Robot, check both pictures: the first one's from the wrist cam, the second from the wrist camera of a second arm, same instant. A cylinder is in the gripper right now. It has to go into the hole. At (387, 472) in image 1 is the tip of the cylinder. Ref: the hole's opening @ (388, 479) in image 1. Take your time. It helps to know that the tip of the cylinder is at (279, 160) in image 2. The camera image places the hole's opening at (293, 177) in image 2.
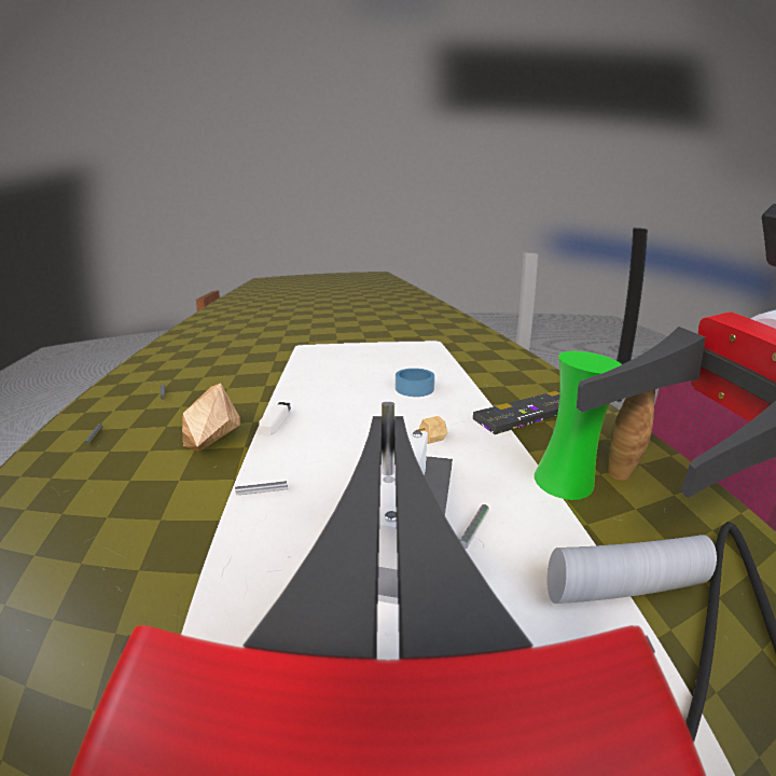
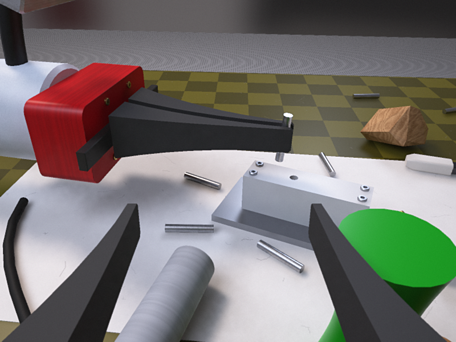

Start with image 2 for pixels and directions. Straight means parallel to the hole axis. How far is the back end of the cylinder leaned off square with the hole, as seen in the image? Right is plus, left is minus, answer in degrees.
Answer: 5°

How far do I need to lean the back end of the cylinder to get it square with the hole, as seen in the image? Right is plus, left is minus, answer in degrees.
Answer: -5°

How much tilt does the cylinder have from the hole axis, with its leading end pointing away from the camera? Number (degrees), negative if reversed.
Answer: 0
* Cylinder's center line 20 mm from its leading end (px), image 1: (388, 432)
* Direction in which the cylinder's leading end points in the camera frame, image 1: [0.00, 0.95, 0.30]
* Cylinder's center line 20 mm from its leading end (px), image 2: (284, 133)
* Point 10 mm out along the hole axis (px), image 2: (295, 165)
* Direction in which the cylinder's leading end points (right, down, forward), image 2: [-0.10, 0.84, 0.54]
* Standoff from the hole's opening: 12.3 mm
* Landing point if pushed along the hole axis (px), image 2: (277, 175)
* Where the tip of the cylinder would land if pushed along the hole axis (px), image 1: (387, 493)
